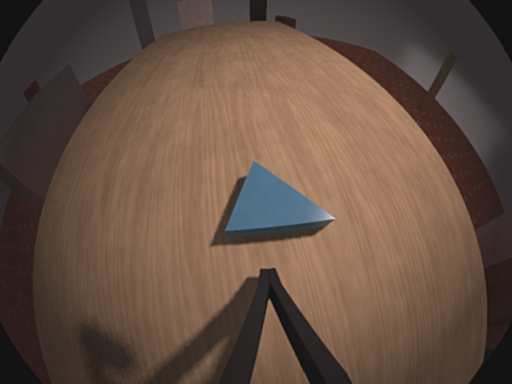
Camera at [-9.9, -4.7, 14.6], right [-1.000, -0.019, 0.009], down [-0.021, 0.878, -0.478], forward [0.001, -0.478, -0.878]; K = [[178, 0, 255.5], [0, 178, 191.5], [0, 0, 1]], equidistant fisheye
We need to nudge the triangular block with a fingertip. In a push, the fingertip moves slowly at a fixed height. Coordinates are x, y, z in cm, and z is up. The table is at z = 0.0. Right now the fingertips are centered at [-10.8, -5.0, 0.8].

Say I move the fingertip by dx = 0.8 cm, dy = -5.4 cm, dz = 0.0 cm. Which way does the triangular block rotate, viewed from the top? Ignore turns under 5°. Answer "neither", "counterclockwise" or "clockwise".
clockwise

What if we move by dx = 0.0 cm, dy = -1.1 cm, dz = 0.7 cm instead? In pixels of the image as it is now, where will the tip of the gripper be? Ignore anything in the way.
[268, 261]

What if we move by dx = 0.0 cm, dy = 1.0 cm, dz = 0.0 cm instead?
[267, 290]

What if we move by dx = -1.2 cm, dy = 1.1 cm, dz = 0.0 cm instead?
[283, 290]
